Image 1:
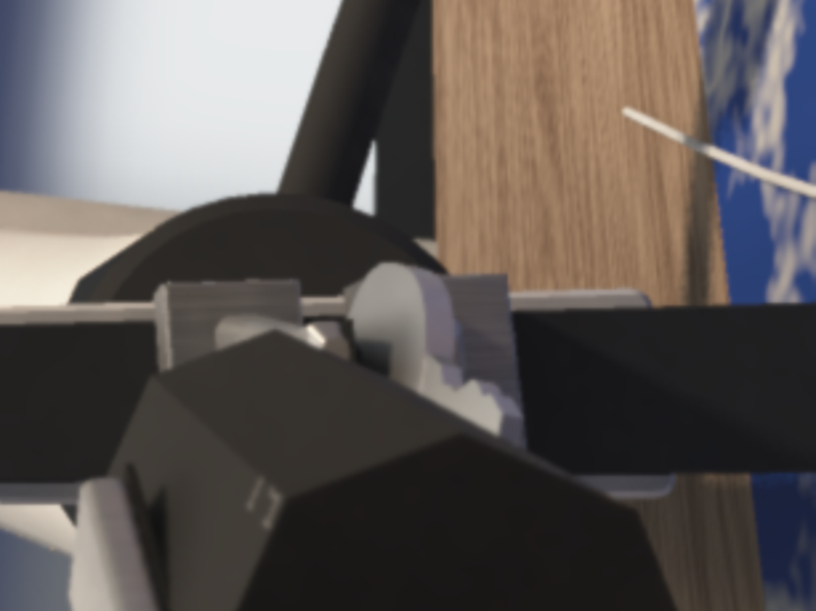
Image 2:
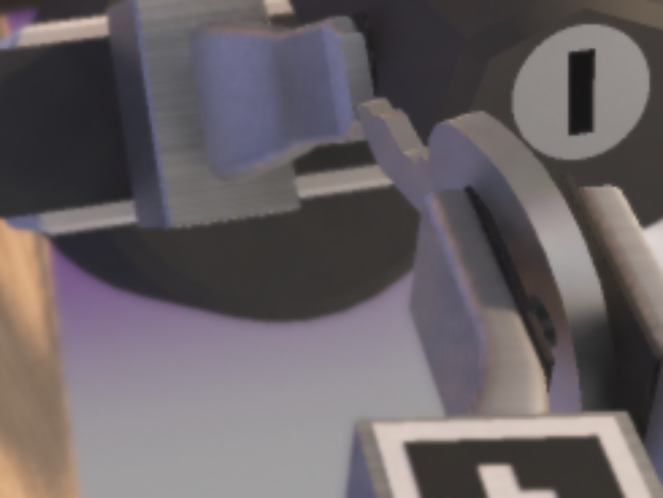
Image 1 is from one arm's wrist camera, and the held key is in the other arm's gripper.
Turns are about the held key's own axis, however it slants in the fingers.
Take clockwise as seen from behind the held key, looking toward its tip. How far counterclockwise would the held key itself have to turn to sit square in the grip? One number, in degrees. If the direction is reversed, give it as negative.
-14

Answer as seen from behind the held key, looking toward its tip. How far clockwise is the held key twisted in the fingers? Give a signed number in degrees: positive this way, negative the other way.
-14

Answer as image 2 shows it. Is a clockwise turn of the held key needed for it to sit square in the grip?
yes

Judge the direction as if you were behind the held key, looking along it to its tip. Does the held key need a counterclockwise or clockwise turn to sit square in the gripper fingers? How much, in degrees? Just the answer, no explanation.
clockwise, 14°
